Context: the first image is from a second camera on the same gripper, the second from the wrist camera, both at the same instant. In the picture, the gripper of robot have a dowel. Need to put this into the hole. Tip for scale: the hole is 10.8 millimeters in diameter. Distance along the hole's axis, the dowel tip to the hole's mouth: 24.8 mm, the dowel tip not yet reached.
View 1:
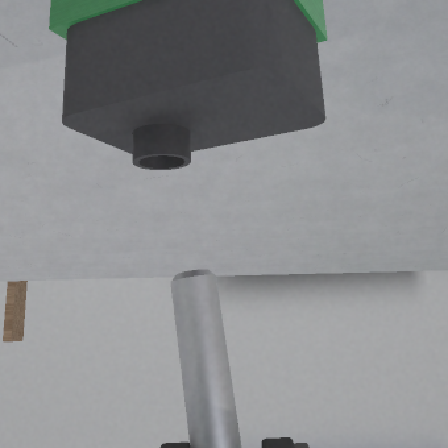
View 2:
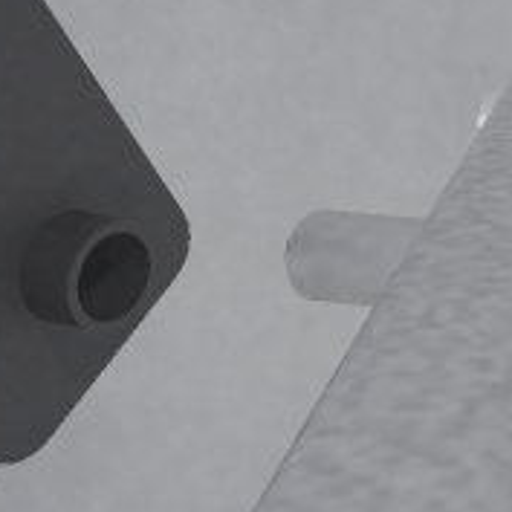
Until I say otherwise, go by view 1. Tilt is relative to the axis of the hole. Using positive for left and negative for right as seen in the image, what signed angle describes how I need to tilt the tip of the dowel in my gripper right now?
-6°
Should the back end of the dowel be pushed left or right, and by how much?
Left, 6°
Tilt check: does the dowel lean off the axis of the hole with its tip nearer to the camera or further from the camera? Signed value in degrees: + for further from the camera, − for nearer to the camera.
+1
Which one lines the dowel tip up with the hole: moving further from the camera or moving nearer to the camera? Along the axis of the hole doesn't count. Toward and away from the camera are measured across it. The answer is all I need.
Nearer
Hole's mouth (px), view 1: (161, 162)
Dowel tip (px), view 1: (192, 272)
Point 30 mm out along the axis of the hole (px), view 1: (163, 297)
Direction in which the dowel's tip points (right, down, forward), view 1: [-0.15, -0.92, 0.36]
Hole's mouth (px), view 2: (114, 277)
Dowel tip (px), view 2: (307, 253)
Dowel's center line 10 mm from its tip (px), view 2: (380, 261)
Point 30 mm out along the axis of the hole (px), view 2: (328, 326)
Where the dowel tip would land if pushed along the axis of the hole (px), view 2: (133, 216)
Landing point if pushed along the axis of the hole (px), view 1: (189, 165)
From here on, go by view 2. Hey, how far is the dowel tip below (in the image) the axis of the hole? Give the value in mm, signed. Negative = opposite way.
-7.4
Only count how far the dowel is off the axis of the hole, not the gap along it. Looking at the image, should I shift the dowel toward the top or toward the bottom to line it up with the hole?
Shift it toward the bottom of the image.
